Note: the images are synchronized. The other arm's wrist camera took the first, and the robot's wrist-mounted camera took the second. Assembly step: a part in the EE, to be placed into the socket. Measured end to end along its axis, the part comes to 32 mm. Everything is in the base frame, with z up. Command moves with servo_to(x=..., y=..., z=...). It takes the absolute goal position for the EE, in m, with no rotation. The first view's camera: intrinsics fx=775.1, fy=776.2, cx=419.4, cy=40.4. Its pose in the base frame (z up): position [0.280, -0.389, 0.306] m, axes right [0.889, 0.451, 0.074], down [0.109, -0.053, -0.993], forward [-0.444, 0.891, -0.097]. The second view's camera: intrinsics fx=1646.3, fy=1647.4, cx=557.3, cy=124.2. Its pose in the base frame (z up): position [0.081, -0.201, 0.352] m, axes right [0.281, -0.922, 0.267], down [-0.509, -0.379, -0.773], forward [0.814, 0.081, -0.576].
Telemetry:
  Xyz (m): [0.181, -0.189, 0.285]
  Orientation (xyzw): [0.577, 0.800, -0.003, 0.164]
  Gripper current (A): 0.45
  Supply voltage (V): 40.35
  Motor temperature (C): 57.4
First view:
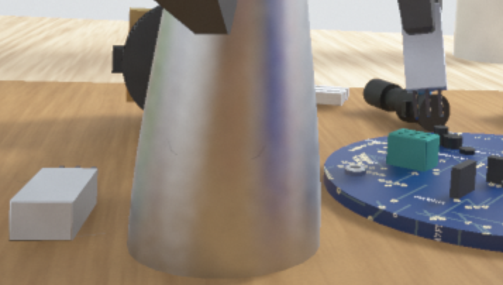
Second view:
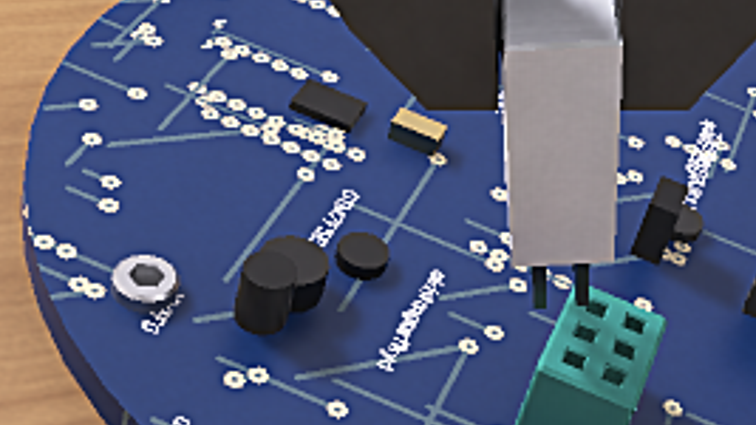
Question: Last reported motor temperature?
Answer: 57.4 C

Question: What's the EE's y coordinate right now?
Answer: -0.189 m
